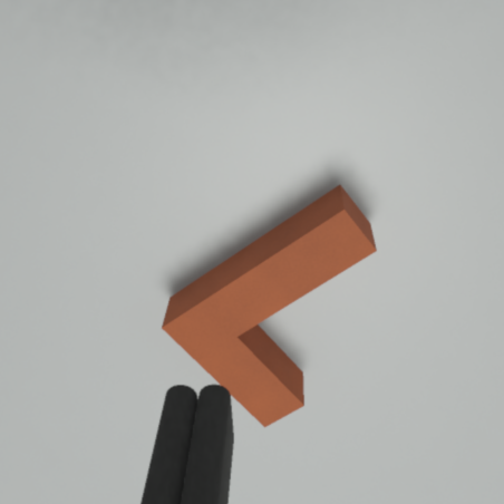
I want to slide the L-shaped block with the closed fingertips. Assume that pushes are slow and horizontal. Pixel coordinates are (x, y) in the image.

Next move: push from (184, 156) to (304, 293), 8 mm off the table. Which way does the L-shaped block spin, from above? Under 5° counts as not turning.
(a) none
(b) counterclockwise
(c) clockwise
c
